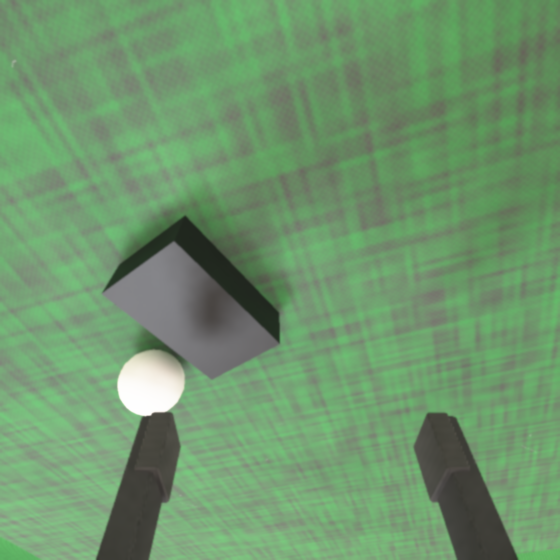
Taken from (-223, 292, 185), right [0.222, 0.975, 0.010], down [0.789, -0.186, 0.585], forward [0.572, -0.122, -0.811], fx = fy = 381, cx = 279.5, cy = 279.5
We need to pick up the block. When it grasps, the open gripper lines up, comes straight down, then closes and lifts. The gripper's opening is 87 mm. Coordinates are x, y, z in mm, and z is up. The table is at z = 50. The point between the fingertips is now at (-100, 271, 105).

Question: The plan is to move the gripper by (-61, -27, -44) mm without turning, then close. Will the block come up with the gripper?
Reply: No.

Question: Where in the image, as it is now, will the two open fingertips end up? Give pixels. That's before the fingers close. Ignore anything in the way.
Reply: (71, 239) and (307, 241)

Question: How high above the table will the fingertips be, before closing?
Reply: 11 mm

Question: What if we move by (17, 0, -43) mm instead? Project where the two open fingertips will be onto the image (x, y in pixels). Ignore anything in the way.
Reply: (209, 367) and (392, 368)

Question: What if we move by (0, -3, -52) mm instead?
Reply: (195, 329) and (379, 331)

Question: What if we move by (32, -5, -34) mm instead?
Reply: (207, 405) and (387, 406)
